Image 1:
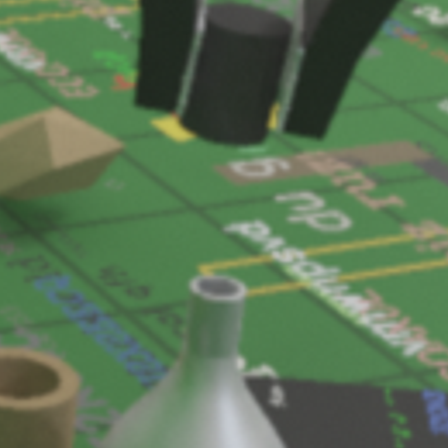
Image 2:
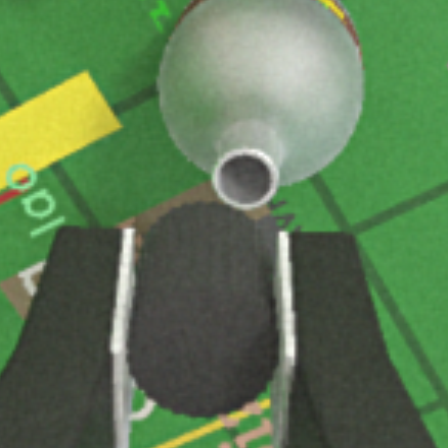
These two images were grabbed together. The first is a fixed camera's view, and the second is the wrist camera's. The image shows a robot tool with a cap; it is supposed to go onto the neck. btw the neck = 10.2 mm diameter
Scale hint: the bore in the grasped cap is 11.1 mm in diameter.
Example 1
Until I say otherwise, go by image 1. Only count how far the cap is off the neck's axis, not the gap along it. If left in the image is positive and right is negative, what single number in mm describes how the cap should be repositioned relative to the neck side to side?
-3.1 mm
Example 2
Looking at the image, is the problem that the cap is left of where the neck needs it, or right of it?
It's left of it.
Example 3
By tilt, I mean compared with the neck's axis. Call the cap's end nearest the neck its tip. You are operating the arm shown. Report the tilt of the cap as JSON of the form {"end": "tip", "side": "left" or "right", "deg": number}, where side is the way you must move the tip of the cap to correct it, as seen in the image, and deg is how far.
{"end": "tip", "side": "right", "deg": 5}
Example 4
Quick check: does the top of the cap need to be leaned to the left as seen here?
Yes.
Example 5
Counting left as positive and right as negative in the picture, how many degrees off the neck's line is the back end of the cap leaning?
-5°
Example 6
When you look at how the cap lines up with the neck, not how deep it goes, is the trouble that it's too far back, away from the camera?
Yes
